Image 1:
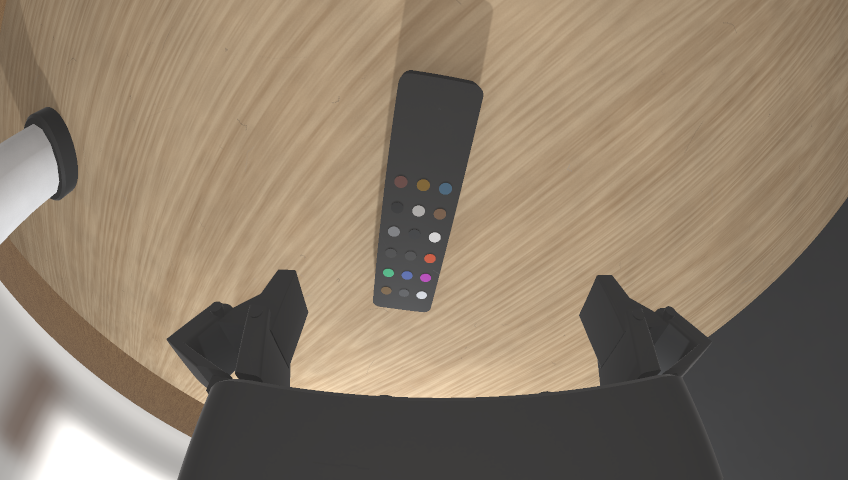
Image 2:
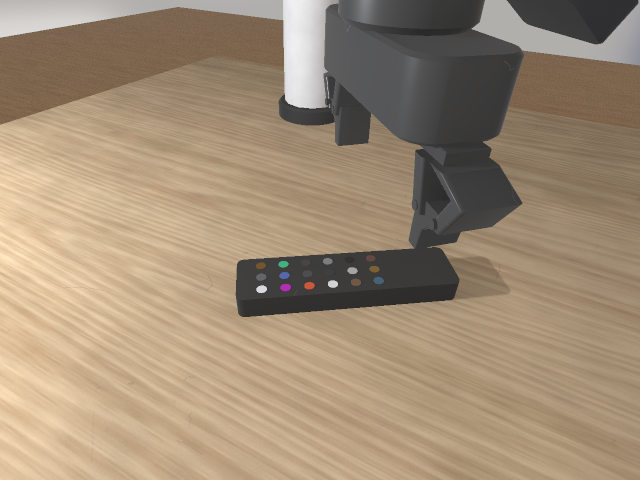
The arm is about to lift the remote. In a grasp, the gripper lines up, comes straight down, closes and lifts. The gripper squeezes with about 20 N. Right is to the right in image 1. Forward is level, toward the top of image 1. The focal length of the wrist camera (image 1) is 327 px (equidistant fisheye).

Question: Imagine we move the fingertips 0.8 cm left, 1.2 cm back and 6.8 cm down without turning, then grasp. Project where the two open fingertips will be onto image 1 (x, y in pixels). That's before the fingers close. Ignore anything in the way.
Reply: [330, 221] and [524, 225]

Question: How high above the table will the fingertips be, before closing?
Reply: 2.5 cm

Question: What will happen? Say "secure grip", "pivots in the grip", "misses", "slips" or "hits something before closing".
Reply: misses

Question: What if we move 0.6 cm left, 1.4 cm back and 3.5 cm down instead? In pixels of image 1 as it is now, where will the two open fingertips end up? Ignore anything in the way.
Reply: [317, 261] and [541, 266]

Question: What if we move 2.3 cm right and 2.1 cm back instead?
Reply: [370, 332] and [615, 327]

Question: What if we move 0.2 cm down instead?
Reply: [303, 290] and [586, 293]

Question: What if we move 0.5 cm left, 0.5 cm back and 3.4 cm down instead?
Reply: [316, 248] and [550, 253]
